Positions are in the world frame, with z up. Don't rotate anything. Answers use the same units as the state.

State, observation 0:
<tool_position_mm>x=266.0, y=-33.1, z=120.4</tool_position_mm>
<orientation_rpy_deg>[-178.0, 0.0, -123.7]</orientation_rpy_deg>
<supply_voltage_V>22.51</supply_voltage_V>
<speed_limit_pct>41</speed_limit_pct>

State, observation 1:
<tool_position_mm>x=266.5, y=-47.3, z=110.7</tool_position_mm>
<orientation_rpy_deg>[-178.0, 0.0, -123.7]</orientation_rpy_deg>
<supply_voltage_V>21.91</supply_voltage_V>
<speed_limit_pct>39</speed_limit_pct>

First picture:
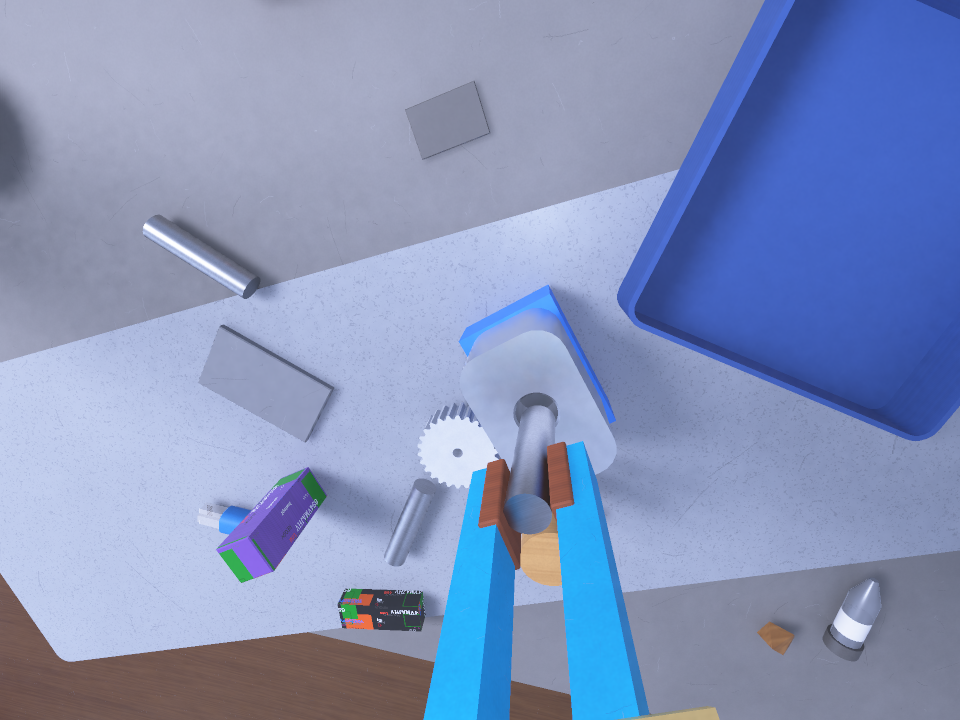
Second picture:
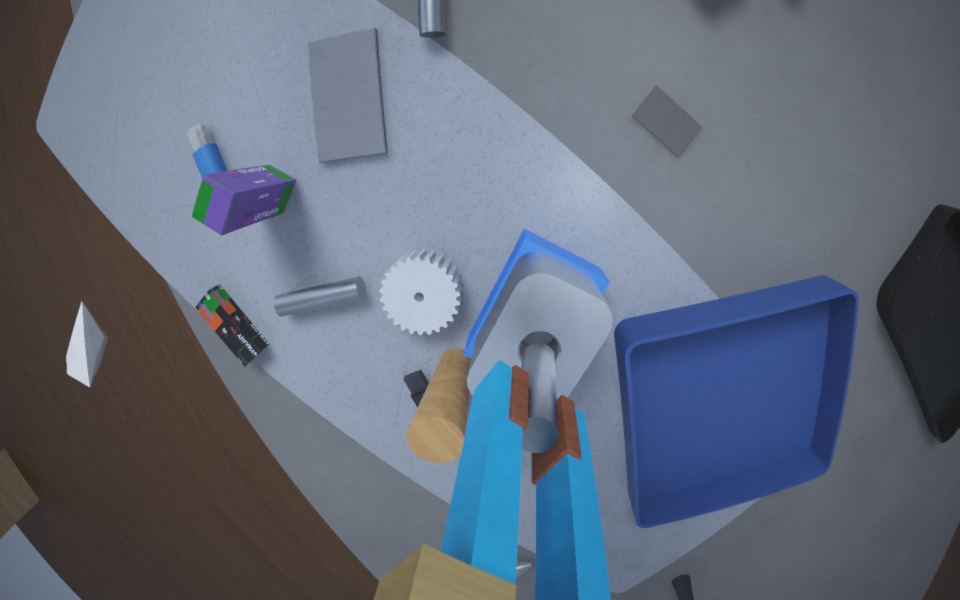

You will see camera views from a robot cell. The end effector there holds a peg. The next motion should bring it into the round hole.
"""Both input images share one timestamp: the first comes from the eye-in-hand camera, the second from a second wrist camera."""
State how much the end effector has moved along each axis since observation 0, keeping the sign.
x=0.5, y=-14.2, z=-9.7
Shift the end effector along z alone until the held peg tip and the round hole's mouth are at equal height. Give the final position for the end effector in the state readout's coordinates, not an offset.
x=266.5, y=-47.3, z=106.9
